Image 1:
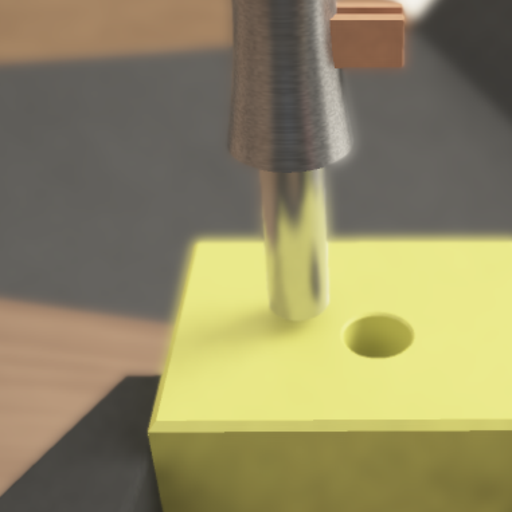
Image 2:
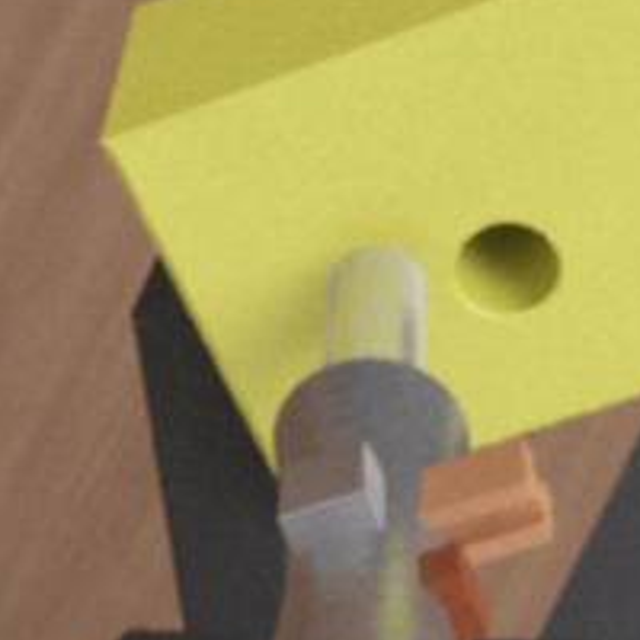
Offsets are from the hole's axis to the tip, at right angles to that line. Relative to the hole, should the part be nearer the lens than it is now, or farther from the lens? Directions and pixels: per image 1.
Nearer

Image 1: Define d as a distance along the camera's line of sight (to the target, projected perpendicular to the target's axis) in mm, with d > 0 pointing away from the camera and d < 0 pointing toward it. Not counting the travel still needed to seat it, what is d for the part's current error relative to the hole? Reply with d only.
3.0

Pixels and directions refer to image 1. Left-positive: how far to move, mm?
-7.3 mm

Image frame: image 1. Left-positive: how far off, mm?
7.3 mm
